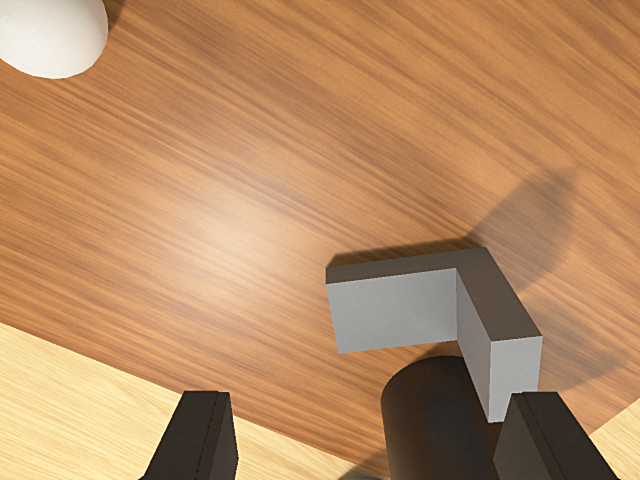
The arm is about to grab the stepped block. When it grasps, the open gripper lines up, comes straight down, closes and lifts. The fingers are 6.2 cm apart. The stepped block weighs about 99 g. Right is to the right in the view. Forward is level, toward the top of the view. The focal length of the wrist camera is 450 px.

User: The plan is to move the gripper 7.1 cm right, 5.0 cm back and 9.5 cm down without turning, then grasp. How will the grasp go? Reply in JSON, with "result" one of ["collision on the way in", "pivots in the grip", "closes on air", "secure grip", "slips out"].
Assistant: {"result": "secure grip"}

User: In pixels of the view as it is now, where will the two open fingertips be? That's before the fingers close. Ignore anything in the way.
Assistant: [429, 329] and [561, 329]

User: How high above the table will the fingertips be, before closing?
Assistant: 3.7 cm

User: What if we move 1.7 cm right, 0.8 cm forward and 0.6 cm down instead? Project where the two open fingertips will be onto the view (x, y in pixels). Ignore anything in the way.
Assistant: [306, 381] and [569, 382]

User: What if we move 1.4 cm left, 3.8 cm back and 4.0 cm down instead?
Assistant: [224, 403] and [400, 404]

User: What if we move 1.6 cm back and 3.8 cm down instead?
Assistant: [259, 360] and [451, 360]

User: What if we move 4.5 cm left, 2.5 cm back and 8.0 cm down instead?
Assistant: [166, 304] and [314, 304]
